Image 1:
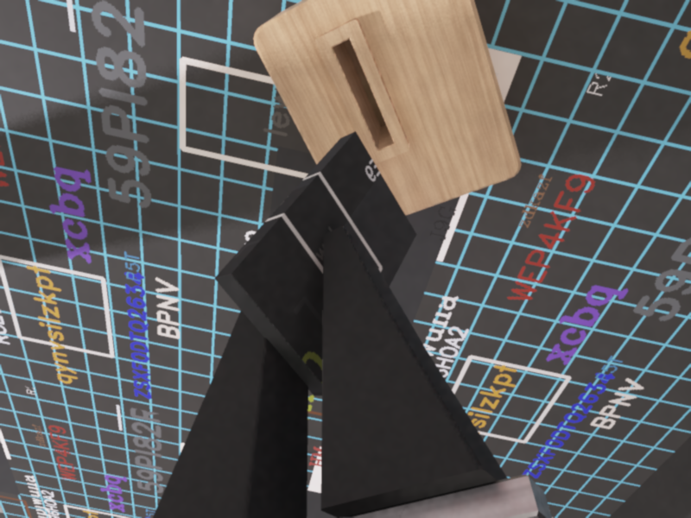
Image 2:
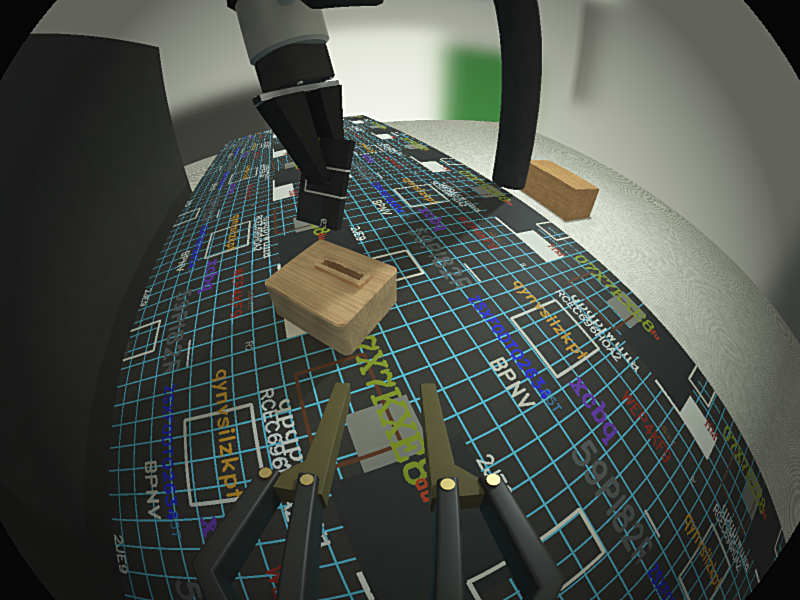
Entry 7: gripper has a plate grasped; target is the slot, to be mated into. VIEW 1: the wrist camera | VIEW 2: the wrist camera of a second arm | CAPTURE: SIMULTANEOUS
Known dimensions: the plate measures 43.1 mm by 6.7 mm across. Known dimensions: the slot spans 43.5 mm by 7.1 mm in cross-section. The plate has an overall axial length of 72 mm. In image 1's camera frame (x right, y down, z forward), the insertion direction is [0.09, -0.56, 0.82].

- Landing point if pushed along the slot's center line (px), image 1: [383, 147]
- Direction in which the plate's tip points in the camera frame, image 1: [0.41, -0.63, 0.66]
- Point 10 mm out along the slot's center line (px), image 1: [363, 105]
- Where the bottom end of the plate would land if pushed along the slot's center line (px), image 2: [324, 260]
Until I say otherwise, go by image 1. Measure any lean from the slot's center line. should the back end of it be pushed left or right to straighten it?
right
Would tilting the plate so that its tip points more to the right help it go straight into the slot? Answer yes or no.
no
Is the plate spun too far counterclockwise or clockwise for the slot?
Counterclockwise
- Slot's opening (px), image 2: [341, 268]
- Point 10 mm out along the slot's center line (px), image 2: [340, 259]
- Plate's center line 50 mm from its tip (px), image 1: [315, 283]
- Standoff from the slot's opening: 38 mm
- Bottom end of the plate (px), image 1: [380, 187]
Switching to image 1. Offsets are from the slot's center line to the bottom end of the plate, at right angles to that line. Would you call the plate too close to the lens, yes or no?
No
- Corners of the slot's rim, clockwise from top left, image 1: [332, 47], [349, 38], [394, 143], [378, 150]
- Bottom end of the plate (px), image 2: [317, 224]
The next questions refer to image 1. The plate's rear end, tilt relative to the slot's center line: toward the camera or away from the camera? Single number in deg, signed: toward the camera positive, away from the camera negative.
-11
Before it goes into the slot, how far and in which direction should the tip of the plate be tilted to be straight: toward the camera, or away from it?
11° away from the camera
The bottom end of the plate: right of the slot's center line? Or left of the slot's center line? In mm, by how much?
Right, 10 mm
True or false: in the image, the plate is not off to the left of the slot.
True
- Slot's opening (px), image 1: [364, 98]
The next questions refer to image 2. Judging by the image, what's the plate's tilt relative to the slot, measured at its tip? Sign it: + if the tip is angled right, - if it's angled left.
-15°
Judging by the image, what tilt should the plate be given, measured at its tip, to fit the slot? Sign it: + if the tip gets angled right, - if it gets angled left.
15°
